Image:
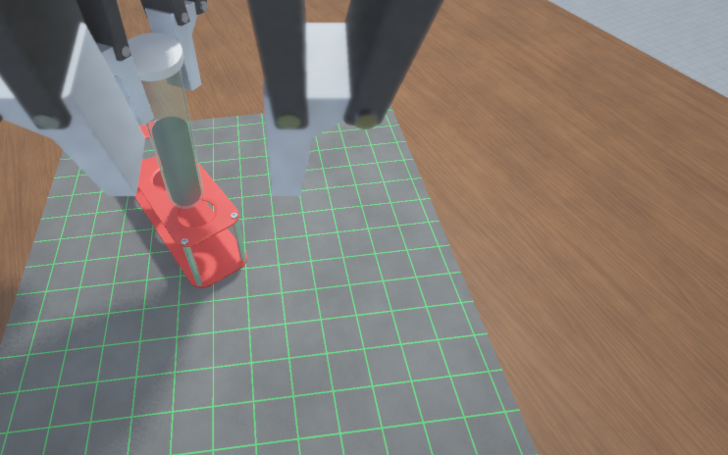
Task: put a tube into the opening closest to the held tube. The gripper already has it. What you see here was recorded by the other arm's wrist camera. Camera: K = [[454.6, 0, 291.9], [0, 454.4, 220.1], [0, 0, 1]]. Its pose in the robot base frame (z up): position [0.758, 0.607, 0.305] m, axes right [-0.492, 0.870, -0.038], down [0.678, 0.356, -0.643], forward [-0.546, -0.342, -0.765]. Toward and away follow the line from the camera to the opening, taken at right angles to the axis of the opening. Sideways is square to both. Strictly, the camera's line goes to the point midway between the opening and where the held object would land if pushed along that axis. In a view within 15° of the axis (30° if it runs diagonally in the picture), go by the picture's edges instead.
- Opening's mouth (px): (196, 212)
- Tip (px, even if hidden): (186, 195)
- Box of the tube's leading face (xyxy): [170, 182, 202, 208]
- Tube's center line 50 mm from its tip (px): (174, 148)
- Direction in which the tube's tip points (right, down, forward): [-0.05, 0.53, 0.85]
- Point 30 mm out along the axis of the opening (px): (187, 183)
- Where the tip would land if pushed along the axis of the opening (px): (190, 209)
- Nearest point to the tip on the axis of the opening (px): (191, 198)
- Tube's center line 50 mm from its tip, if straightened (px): (169, 140)
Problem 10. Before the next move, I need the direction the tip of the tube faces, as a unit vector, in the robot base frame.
[-0.07, -0.15, -0.99]
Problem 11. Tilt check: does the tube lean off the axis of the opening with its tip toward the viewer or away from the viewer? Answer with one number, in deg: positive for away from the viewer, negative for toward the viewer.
9
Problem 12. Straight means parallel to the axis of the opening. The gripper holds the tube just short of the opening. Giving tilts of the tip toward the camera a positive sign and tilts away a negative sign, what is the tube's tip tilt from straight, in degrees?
-9°
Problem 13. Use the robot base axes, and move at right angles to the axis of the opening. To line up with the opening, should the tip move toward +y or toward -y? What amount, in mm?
+y, 5.4 mm
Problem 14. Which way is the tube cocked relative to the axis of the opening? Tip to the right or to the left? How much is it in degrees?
Left, 2 deg
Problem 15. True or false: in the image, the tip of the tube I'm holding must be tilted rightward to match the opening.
True
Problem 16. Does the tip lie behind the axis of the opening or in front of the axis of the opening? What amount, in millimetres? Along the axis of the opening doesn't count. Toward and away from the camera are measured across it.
Behind, 4.6 mm
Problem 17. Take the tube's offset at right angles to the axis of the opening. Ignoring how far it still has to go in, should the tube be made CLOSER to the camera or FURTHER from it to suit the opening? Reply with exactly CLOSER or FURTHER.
CLOSER
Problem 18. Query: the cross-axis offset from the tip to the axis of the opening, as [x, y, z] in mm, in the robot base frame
[0.7, 5.4, 0.0]
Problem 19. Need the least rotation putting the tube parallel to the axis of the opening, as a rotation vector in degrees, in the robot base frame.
[8, -4, 0]
